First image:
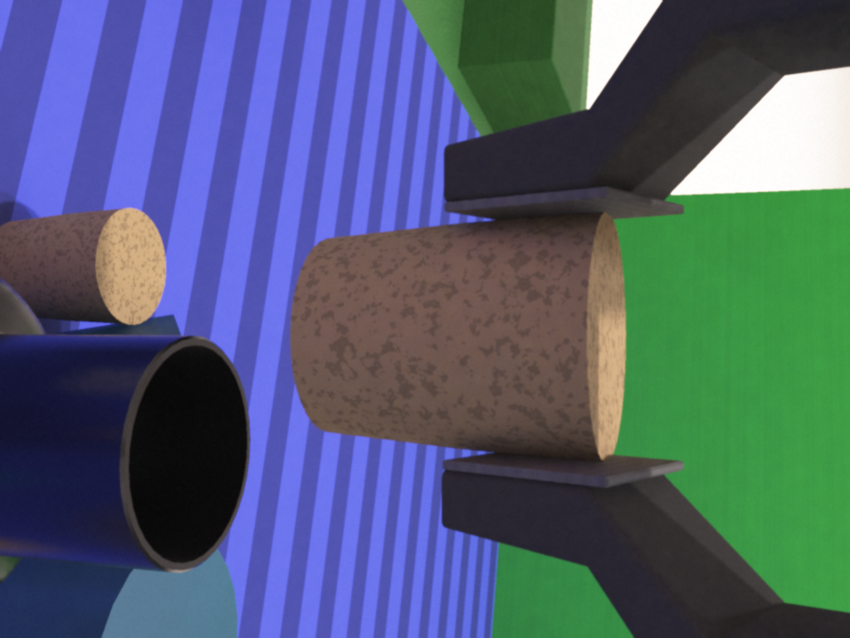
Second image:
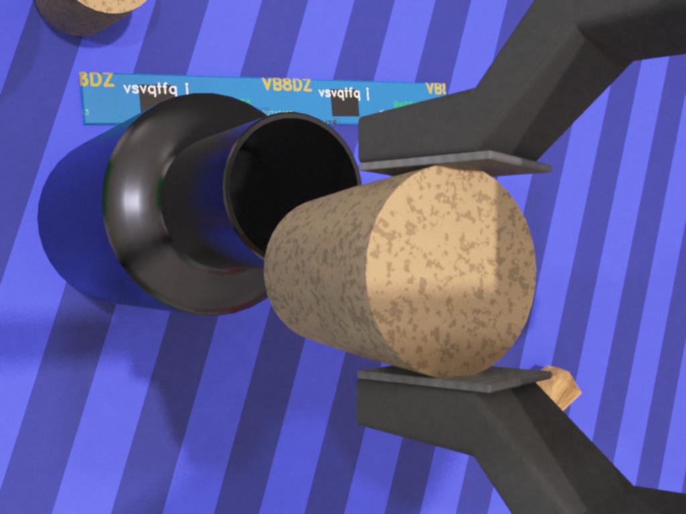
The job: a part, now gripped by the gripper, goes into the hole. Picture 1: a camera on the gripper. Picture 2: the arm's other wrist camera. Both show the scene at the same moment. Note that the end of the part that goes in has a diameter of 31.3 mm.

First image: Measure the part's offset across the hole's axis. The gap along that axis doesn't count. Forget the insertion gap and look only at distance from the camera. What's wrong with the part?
Too far from the camera.
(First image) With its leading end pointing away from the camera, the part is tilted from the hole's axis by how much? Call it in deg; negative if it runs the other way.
-0.3
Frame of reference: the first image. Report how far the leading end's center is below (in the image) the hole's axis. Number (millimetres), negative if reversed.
-17.8
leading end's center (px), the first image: (333, 334)
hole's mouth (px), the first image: (194, 452)
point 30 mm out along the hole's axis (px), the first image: (382, 462)
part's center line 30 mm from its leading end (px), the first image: (536, 336)
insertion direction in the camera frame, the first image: [-0.95, 0.00, 0.33]
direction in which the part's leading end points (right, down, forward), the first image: [-0.95, 0.00, 0.32]
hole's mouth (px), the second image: (296, 190)
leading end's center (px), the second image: (329, 270)
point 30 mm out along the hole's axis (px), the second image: (370, 177)
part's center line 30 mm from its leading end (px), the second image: (419, 270)
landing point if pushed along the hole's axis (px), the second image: (281, 269)
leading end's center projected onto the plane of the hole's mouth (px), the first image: (208, 334)
